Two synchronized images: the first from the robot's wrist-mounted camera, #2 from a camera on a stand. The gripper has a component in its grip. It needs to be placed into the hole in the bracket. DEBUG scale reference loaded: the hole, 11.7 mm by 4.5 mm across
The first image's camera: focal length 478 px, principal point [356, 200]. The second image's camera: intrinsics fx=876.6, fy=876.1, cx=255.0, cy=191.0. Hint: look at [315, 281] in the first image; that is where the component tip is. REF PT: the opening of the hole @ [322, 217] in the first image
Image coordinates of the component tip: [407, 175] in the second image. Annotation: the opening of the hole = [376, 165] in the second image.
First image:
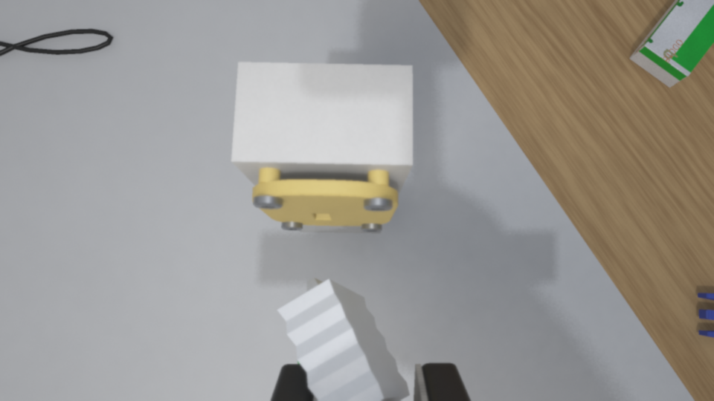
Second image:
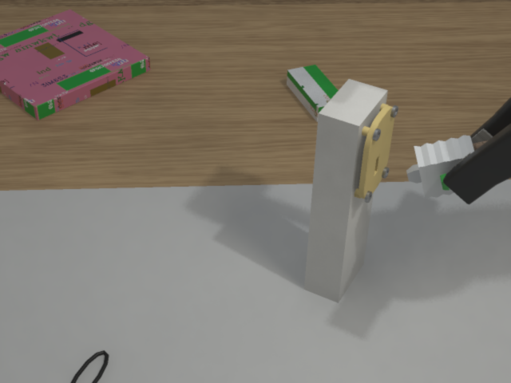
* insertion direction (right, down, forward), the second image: [-0.88, -0.32, 0.36]
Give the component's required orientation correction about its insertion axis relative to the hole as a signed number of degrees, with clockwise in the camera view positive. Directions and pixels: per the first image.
16°
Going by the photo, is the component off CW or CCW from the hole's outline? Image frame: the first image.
It's off 16° CCW.
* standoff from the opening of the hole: 18.9 mm
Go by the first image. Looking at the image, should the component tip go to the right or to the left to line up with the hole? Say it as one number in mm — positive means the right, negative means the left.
1.3
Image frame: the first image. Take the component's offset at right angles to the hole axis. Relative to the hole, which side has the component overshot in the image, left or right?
Left
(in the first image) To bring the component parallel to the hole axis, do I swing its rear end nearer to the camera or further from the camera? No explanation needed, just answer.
further
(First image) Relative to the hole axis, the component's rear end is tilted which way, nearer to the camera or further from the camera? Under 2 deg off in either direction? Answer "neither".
nearer
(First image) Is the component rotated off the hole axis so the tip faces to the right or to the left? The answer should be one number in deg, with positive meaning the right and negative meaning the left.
-25
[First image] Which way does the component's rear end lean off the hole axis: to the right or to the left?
right
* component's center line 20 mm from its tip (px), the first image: [344, 346]
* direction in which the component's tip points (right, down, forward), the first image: [-0.43, -0.79, 0.44]
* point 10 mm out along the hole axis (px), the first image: [320, 251]
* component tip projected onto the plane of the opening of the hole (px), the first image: [317, 216]
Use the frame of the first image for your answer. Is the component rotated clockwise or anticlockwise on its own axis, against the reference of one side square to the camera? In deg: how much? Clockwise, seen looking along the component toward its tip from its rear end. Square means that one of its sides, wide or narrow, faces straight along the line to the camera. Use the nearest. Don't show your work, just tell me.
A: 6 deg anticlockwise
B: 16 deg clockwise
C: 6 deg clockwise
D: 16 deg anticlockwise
D
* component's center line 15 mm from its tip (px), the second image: [434, 170]
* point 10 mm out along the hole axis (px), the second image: [393, 170]
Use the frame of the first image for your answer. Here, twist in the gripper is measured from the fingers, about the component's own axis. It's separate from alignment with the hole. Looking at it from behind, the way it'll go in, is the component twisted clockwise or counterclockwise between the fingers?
counterclockwise
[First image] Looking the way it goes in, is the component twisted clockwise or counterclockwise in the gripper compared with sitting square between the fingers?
It's twisted counterclockwise in the gripper.
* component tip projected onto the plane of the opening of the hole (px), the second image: [376, 165]
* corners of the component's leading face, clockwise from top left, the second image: [406, 170], [408, 177], [408, 181], [407, 173]
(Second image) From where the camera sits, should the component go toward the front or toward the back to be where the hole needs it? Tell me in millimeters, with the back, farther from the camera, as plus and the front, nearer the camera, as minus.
+1.5 mm
